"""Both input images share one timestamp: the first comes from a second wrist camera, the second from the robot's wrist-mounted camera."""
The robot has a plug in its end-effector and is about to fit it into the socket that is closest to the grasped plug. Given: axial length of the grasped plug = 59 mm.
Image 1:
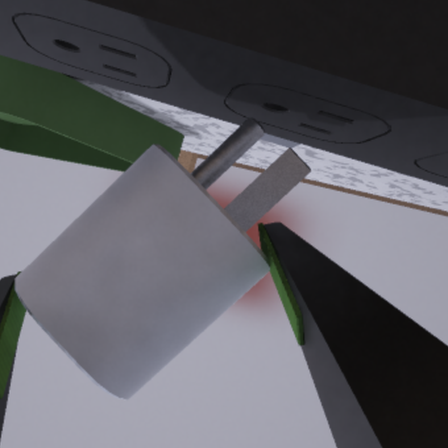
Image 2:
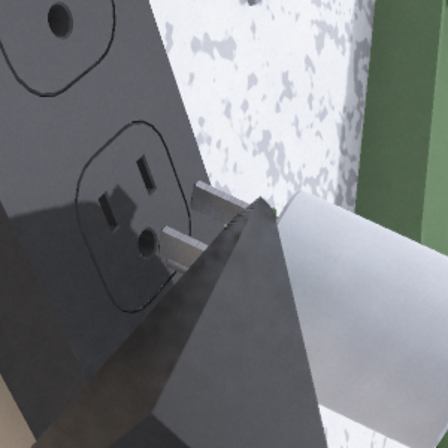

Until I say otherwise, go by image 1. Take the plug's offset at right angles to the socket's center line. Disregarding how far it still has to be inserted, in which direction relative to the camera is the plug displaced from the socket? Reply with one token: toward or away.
toward
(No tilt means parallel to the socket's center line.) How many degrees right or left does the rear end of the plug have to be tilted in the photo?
30° right.
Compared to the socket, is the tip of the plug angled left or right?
Right.
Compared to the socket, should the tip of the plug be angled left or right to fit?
Left.
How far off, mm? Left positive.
3.1 mm
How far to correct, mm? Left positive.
-3.1 mm
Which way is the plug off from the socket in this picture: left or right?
left
